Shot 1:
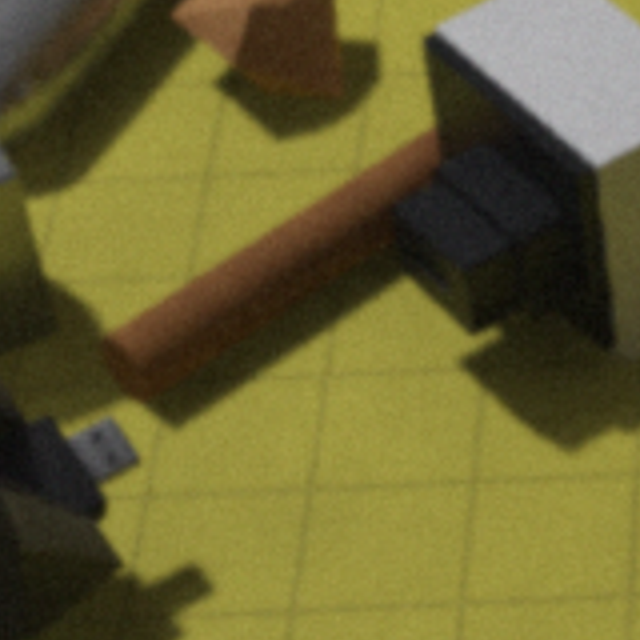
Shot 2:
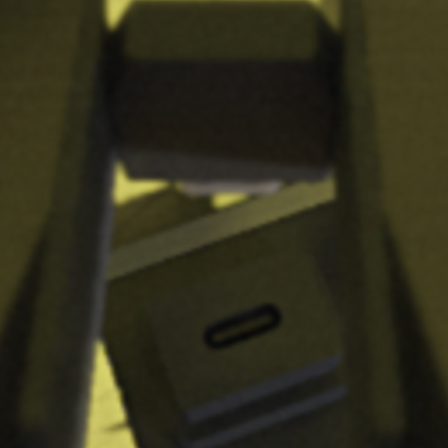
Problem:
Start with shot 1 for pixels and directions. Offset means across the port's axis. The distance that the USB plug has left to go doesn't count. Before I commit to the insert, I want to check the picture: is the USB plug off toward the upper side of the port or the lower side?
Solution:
It's off toward the lower side in the picture.
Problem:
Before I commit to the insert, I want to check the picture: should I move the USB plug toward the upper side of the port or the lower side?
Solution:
Move it toward the upper side in the picture.
